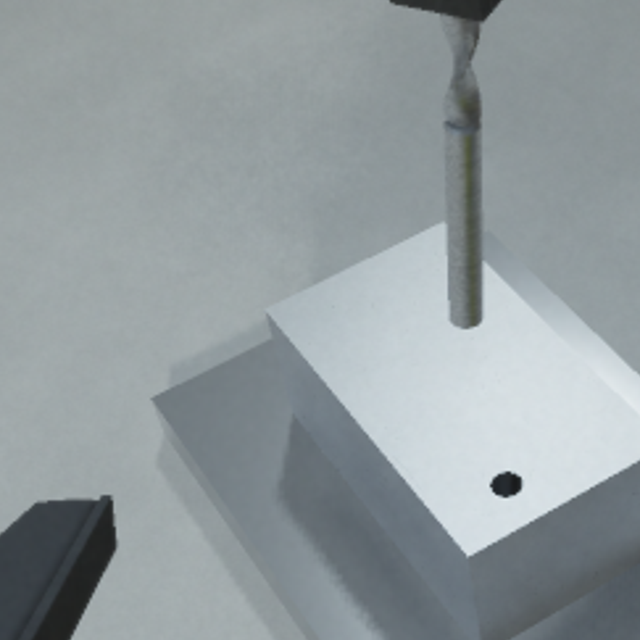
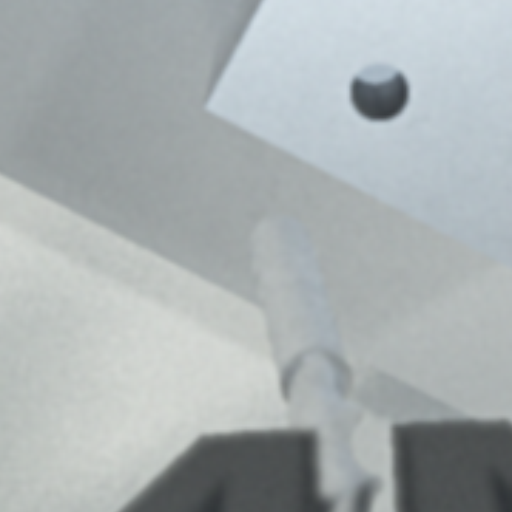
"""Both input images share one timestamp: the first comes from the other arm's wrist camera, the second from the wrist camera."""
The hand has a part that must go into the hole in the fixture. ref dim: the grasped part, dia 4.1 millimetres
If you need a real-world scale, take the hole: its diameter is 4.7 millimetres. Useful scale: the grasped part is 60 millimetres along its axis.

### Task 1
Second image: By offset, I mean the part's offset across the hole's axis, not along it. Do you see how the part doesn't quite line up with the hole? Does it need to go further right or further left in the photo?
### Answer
It needs to go further right.

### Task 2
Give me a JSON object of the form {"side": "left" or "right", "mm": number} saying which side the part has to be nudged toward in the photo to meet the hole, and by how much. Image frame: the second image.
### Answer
{"side": "right", "mm": 7}

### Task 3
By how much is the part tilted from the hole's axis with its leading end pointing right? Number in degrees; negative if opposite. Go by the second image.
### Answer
-4.9

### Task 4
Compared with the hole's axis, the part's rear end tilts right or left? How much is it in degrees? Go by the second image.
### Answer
right, 4.9 degrees

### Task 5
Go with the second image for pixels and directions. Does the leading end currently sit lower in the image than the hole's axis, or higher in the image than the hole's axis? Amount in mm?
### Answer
lower, 2 mm

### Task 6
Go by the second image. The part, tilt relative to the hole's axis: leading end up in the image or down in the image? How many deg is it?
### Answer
up, 2.2 degrees
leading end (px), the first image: (466, 319)
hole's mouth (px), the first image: (506, 484)
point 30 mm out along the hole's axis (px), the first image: (490, 334)
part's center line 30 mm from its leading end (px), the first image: (462, 98)
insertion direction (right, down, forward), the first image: [0.09, 0.62, 0.78]
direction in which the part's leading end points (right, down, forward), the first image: [0.02, 0.66, 0.75]
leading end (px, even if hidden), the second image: (279, 242)
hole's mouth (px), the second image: (379, 92)
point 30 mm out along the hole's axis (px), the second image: (390, 183)
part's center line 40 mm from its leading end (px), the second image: (339, 469)
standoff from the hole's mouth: 40 mm
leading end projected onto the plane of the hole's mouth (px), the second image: (284, 111)
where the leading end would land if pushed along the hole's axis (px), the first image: (491, 525)

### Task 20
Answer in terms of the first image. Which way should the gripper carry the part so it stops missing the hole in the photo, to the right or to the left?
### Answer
It should carry it to the right.

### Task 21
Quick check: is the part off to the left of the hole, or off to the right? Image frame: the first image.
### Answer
It's off to the left.
